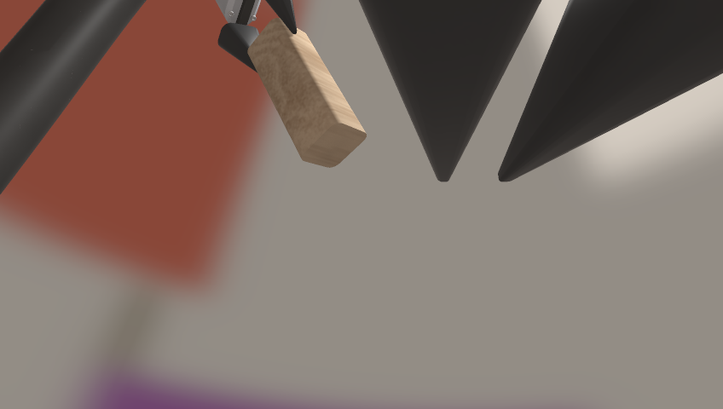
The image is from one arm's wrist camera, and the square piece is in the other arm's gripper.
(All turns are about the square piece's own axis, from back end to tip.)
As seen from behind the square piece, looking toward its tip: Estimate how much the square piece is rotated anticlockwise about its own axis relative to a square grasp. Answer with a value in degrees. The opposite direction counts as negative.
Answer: +18
